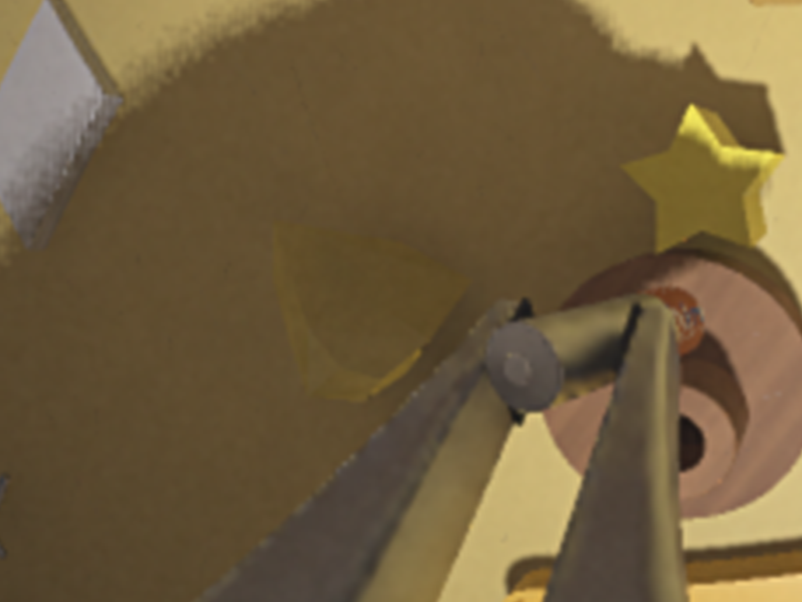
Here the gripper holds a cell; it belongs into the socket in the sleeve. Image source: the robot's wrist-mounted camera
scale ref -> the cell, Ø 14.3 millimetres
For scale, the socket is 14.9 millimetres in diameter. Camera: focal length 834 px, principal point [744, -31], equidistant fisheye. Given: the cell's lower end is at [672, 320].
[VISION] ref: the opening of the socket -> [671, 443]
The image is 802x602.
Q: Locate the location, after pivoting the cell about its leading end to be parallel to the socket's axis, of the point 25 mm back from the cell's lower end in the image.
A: [643, 345]

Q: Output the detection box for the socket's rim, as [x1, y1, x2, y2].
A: [638, 411, 705, 473]

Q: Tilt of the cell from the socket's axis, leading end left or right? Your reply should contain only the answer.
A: right

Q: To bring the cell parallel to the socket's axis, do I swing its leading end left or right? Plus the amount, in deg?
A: left, 15°

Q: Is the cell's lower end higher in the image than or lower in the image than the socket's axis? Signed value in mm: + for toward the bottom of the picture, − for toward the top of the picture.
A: -30.7

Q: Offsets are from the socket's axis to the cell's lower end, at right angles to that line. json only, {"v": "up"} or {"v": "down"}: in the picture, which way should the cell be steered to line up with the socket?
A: {"v": "down"}

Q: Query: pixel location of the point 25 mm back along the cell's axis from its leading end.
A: [607, 342]

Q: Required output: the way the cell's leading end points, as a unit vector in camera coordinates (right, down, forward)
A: [0.37, 0.22, 0.90]

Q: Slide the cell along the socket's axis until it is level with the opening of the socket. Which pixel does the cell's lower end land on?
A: [683, 310]

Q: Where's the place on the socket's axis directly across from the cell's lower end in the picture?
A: [660, 460]

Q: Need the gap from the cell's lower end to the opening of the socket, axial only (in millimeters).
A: 11.9 mm

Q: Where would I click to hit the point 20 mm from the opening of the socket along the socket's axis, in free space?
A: [651, 474]

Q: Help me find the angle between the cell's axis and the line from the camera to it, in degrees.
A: 29°

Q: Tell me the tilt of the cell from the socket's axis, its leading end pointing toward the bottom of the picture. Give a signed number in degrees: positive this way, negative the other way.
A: 0

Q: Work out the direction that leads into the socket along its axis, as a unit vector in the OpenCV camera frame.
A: [0.12, 0.23, 0.97]
